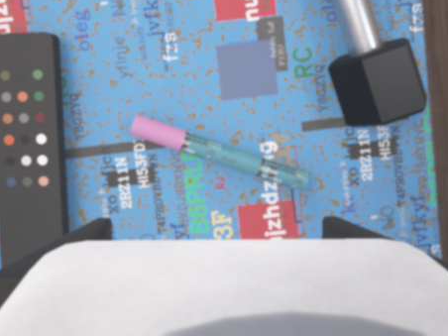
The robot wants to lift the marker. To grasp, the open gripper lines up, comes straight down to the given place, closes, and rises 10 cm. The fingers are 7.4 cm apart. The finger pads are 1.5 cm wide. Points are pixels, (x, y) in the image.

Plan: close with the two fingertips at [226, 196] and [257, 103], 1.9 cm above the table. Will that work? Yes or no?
No
